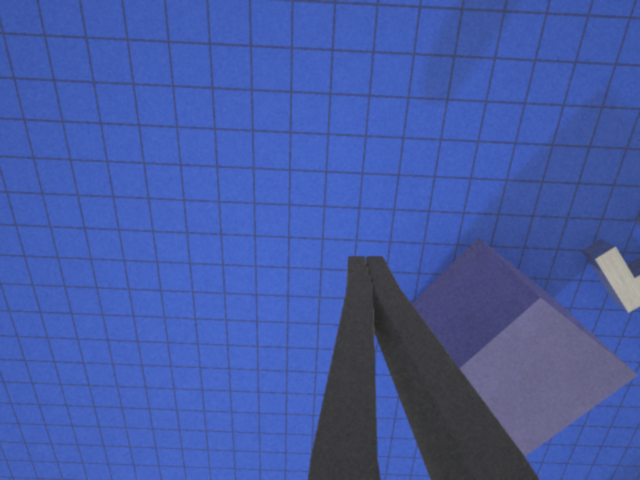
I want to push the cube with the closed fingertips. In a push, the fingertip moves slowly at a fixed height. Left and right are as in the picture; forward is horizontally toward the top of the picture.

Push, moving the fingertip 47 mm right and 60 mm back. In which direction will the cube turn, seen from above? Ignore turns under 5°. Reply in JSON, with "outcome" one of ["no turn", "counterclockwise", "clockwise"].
{"outcome": "counterclockwise"}

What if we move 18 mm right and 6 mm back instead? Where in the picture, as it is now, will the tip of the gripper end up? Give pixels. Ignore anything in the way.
(408, 289)

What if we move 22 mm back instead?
(362, 321)
